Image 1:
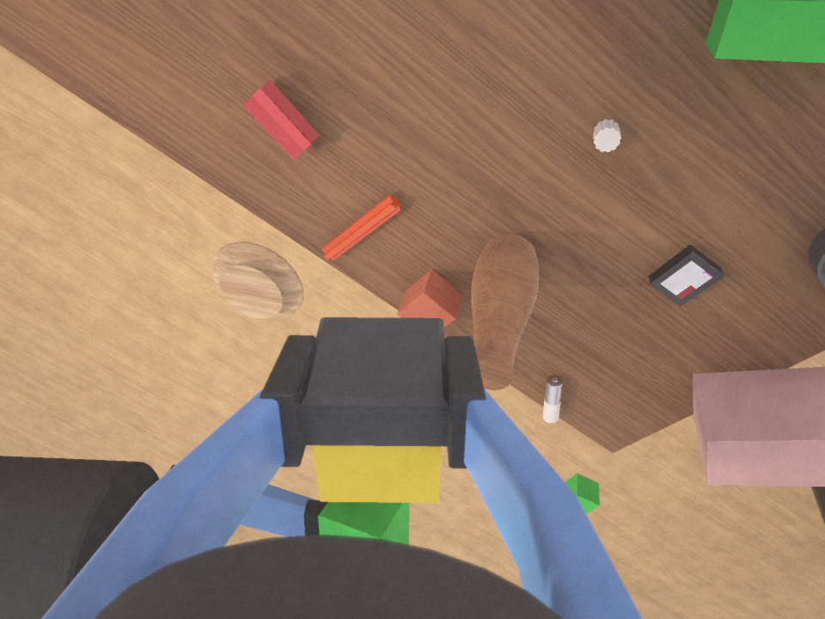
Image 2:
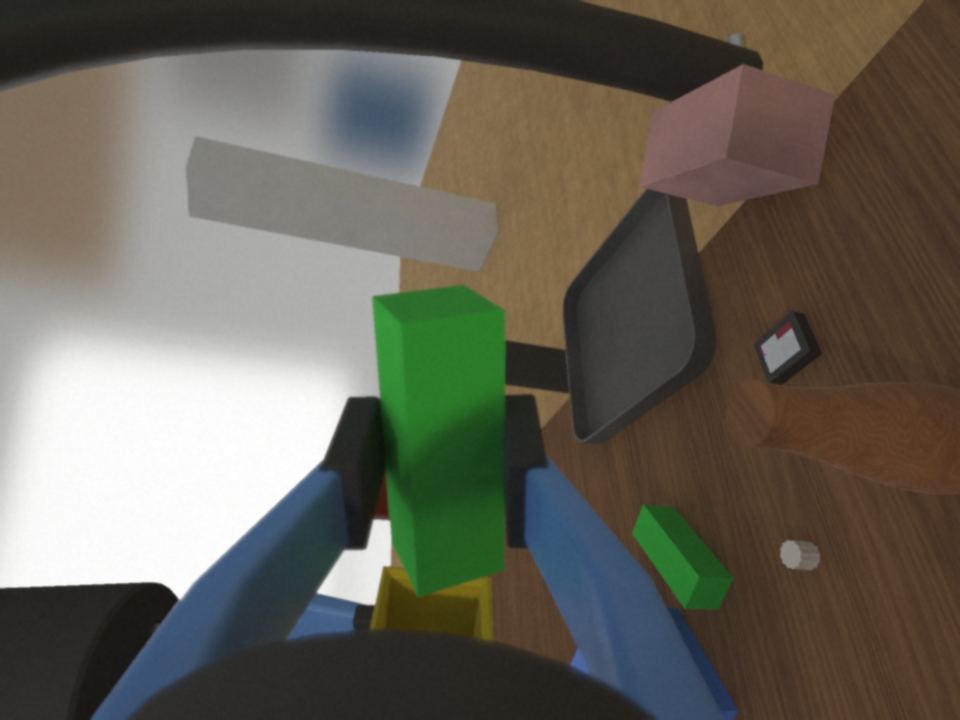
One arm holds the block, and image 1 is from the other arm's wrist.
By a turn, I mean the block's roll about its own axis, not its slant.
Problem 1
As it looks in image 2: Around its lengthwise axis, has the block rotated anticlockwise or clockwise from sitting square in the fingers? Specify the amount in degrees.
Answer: anticlockwise, 23°
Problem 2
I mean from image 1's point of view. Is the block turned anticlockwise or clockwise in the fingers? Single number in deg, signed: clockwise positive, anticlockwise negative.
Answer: 23
